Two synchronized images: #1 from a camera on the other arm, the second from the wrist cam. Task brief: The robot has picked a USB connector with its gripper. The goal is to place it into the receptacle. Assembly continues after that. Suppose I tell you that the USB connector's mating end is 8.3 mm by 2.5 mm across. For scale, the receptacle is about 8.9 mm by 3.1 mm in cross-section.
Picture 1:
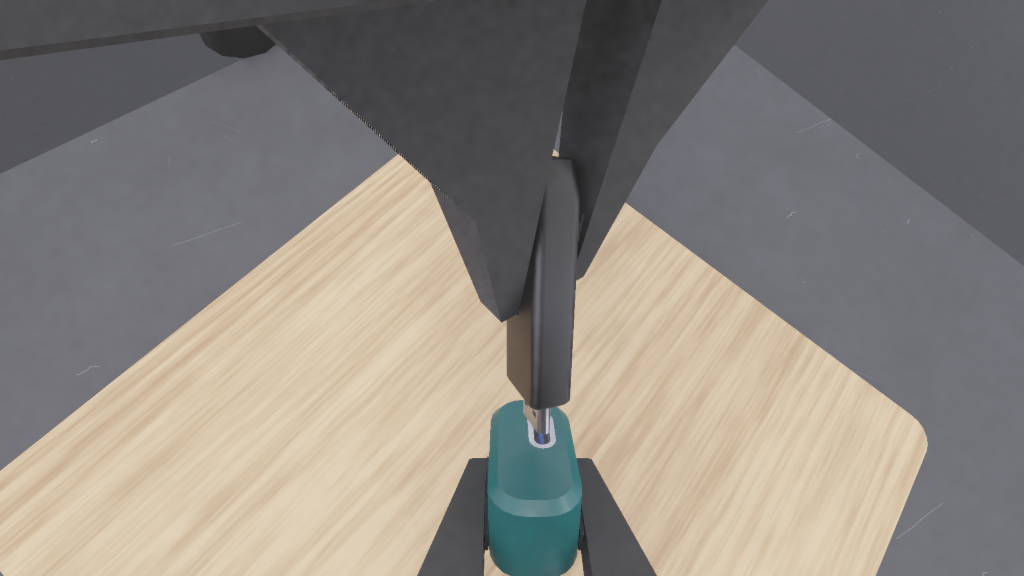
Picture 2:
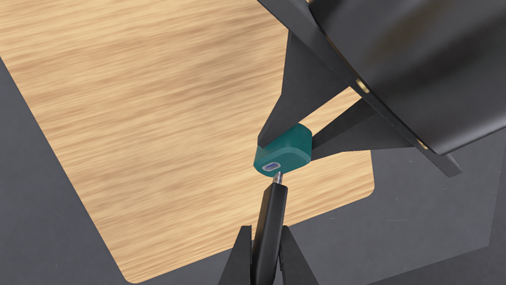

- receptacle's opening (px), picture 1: (541, 429)
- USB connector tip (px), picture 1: (536, 422)
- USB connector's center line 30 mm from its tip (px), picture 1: (539, 265)
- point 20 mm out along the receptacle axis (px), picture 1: (544, 339)
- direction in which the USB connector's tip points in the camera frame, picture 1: [0.00, 0.95, 0.33]
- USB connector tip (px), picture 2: (278, 174)
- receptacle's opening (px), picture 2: (271, 166)
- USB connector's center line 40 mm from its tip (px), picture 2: (261, 271)
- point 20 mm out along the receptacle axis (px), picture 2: (264, 206)
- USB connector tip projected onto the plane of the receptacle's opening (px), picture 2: (279, 165)
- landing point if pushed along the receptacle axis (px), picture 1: (535, 444)
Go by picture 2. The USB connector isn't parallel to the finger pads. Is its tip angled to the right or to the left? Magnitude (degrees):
right, 13.1°
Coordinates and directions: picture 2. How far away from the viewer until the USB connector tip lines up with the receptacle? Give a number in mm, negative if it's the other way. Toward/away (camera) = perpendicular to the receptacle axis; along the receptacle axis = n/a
3
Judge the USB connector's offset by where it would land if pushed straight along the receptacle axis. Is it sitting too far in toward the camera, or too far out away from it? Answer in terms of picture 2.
Too far in toward the camera
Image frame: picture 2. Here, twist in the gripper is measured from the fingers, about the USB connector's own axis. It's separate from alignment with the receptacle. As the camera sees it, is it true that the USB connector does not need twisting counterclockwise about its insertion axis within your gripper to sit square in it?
No
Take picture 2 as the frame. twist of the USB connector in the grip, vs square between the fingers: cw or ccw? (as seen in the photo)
cw
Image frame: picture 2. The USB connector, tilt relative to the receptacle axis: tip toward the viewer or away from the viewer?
toward
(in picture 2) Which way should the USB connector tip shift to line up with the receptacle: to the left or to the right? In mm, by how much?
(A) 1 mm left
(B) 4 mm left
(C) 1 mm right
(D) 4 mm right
B
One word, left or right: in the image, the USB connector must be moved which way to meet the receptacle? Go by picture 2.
left
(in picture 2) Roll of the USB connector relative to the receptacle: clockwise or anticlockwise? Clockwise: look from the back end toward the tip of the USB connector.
anticlockwise
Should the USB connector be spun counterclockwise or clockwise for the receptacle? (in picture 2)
Clockwise
